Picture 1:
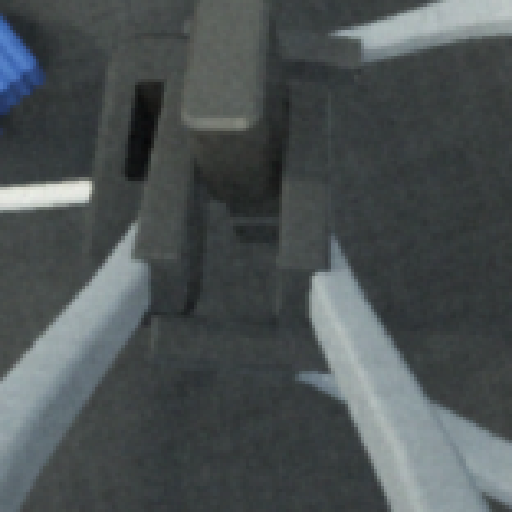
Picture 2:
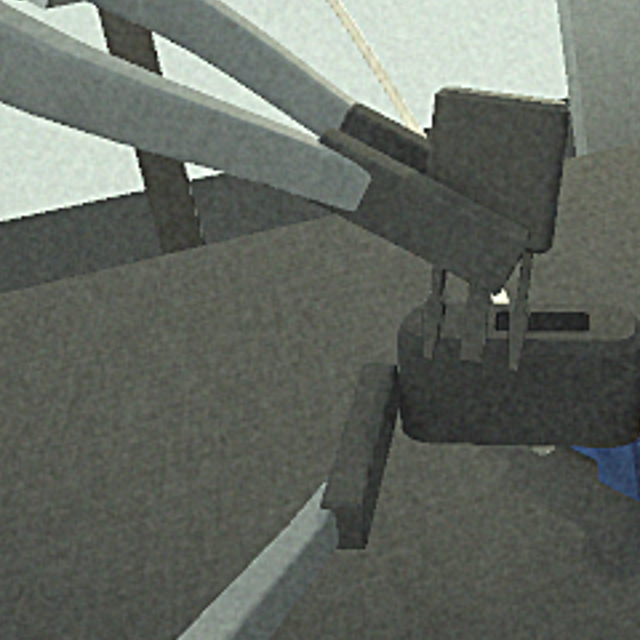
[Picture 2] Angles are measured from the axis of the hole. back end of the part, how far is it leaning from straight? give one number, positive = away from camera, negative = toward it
+7°
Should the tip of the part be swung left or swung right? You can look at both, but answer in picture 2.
It should be swung right.
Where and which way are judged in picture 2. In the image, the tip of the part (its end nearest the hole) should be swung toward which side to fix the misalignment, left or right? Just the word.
right
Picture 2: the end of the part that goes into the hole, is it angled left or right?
left
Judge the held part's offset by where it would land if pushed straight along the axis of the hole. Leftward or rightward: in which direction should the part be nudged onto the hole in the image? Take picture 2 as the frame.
Rightward
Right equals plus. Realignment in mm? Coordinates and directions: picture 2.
12.3 mm
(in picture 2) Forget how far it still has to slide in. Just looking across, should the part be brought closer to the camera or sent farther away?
farther away
